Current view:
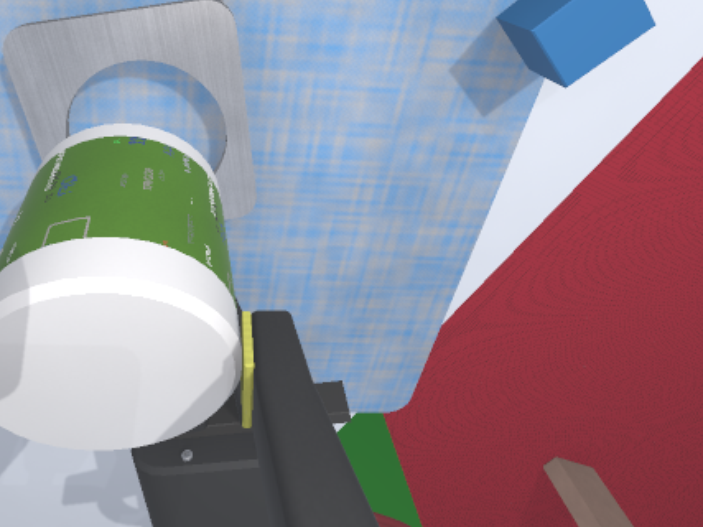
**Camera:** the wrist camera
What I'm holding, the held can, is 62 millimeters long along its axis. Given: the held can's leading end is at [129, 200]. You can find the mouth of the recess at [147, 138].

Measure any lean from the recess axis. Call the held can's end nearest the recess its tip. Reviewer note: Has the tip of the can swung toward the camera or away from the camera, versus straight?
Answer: The tip has swung 3° toward the camera.
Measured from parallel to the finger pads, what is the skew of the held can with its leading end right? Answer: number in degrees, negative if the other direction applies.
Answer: -5
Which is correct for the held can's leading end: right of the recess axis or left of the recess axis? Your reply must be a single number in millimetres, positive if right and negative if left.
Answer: -0.5
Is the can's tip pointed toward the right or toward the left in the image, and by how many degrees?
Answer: Toward the left, 4°
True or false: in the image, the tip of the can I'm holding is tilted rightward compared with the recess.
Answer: False
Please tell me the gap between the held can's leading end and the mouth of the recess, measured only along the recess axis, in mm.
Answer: 45.7 mm
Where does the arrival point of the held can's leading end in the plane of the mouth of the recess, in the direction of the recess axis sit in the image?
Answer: [145, 138]
